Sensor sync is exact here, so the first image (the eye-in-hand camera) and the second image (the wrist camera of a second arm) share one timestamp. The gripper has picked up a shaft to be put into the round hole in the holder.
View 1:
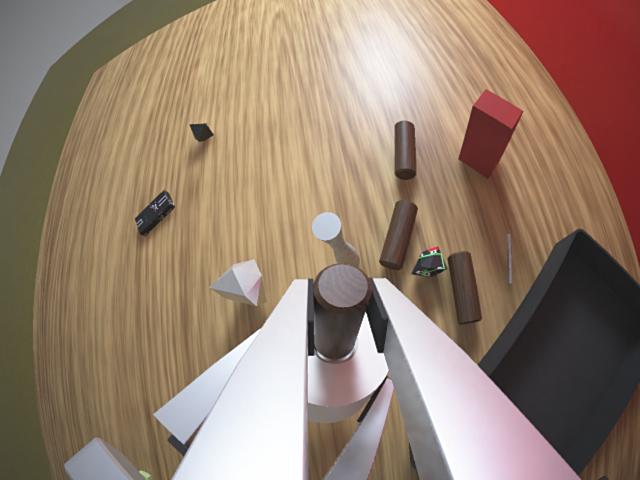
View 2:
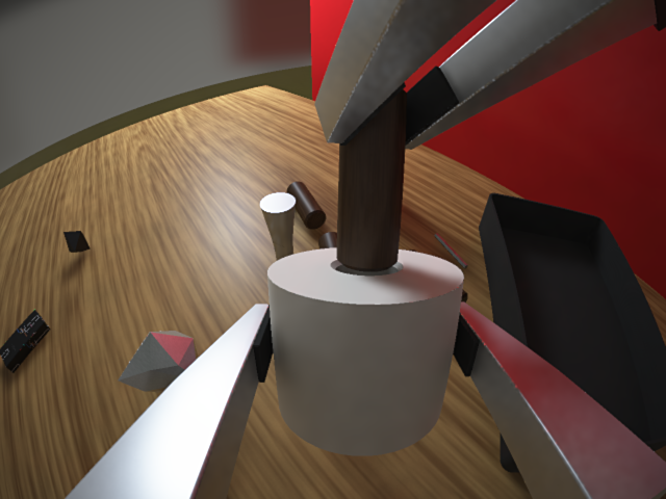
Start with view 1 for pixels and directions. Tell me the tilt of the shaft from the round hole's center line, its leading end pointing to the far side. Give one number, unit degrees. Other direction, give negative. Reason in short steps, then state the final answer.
If it were straight, the shaft would be seen about 24° from end-on
It's seen about 20° from end-on
Its tail end leans 24 - 20 = 4° to the near side, so its leading end points to the far side
So: +4

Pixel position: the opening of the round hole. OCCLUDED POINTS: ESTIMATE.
[334, 341]

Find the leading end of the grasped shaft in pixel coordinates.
[334, 341]

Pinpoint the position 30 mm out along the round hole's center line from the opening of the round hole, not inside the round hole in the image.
[339, 317]

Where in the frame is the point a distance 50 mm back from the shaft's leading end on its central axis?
[340, 302]

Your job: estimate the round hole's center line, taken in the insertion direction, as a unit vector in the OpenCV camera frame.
[-0.03, 0.68, 0.73]

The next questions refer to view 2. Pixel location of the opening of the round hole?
[366, 264]

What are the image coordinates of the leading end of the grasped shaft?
[366, 262]

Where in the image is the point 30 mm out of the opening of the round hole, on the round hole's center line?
[368, 185]

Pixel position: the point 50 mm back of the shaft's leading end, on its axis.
[372, 128]

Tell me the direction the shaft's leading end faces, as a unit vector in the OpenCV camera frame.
[-0.02, 0.96, 0.29]

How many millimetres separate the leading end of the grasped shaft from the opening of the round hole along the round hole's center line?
0.9 mm

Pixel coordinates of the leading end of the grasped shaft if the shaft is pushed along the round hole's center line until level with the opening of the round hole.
[366, 265]

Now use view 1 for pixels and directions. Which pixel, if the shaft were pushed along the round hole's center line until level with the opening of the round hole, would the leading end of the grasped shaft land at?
[334, 341]
